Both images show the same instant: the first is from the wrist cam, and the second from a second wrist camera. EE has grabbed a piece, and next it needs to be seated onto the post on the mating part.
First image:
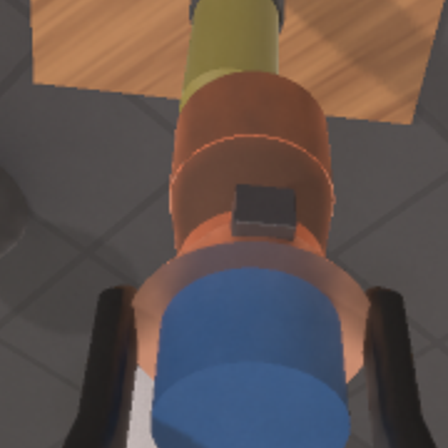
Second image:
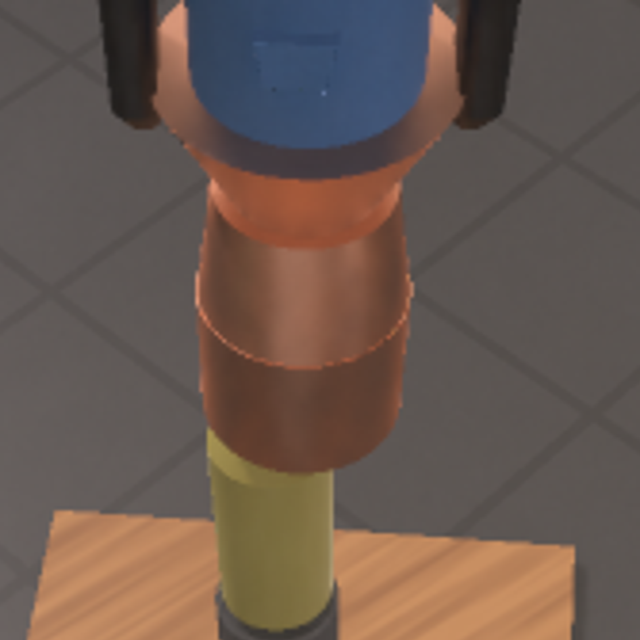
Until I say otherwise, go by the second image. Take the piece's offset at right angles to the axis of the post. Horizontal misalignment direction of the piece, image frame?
right
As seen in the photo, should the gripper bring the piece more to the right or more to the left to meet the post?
It should bring it more to the left.
